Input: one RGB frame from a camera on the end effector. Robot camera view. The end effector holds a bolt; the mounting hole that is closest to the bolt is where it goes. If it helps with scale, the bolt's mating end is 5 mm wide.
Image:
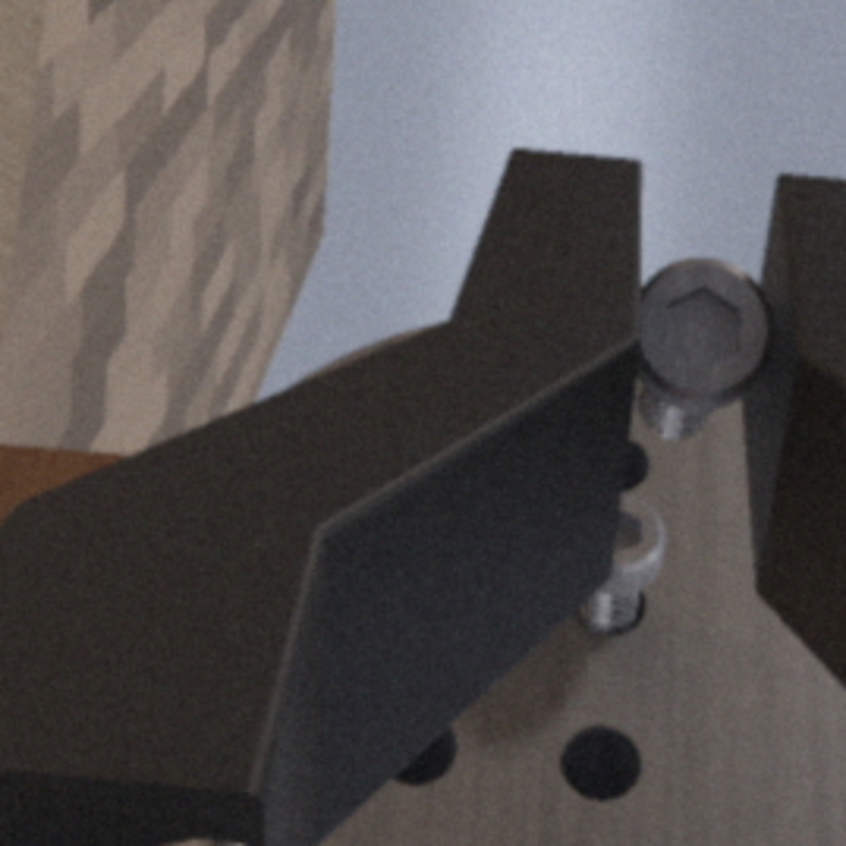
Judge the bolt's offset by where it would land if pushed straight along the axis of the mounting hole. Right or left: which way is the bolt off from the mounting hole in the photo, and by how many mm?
Right, 1.3 mm
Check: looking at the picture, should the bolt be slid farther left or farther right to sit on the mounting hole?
Farther left
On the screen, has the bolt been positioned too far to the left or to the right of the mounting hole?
It has been positioned too far to the right.
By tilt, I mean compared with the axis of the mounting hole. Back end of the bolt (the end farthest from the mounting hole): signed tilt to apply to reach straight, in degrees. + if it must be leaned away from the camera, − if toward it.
31°
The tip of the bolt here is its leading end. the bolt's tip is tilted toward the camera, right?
no
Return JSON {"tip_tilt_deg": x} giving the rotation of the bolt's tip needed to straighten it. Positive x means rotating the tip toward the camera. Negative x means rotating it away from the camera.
{"tip_tilt_deg": 31}
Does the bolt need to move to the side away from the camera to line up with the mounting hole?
No
